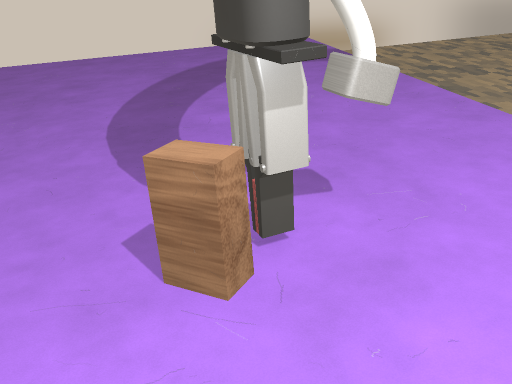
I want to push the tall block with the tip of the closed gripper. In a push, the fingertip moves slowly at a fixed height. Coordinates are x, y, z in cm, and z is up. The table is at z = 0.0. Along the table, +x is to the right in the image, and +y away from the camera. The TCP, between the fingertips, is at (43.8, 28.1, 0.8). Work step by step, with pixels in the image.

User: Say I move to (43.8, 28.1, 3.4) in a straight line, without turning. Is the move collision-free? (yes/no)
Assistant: Path of the gripper's tip: (273, 229) to (271, 191)
Height above the table: 0.8 cm to 3.4 cm
Nothing is in the way.
Answer: yes
